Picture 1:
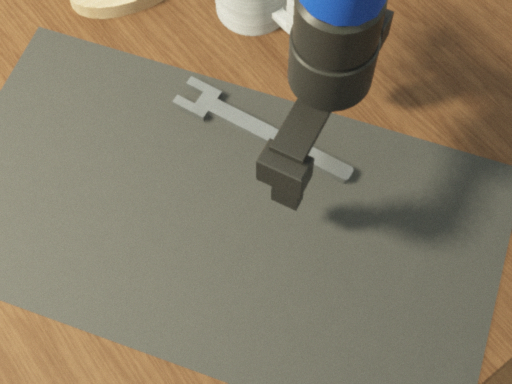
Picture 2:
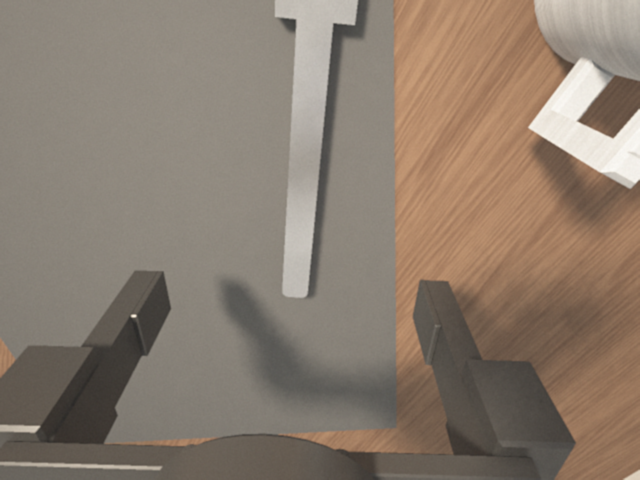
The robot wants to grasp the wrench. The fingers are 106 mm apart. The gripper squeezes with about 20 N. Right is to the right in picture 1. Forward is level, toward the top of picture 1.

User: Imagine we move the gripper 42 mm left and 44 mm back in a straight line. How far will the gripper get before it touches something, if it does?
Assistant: All the way
